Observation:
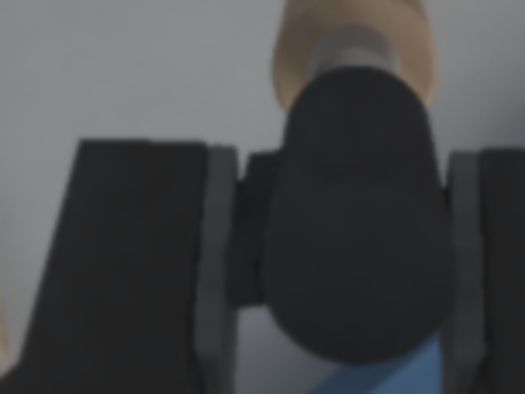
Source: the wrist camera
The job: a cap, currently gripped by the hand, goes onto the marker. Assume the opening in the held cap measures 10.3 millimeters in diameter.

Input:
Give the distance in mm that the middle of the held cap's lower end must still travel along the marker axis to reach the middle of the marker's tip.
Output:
Hard to tell when looking along the axis: roughly 6 to 20 mm. A look from the side would settle it.
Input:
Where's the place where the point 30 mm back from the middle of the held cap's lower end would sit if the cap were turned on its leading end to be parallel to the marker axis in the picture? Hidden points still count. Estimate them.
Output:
(358, 266)
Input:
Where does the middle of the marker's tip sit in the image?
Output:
(354, 109)
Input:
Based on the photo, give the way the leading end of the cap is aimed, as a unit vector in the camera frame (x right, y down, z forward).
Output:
[0.03, -0.38, 0.93]
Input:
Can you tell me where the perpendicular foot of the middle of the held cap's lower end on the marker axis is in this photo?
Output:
(354, 156)
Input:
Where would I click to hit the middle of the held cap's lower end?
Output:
(357, 137)
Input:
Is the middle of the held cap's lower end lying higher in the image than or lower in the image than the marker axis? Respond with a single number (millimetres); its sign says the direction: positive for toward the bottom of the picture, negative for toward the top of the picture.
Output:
-2
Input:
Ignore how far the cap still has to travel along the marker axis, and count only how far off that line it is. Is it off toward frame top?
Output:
Yes
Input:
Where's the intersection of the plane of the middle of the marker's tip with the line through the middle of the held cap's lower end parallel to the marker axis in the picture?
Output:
(357, 91)
